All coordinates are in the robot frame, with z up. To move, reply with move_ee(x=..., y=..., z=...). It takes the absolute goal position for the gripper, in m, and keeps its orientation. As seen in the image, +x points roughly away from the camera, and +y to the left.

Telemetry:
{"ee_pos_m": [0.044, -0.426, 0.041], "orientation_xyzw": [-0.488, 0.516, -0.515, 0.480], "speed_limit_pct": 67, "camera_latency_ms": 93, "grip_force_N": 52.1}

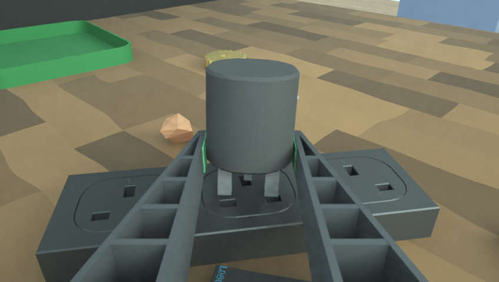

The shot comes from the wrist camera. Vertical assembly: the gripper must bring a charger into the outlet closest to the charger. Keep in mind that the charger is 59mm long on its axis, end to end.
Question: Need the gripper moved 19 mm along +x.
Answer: move_ee(x=0.063, y=-0.426, z=0.041)
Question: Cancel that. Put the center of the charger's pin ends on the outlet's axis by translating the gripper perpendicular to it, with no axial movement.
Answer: move_ee(x=0.044, y=-0.426, z=0.041)
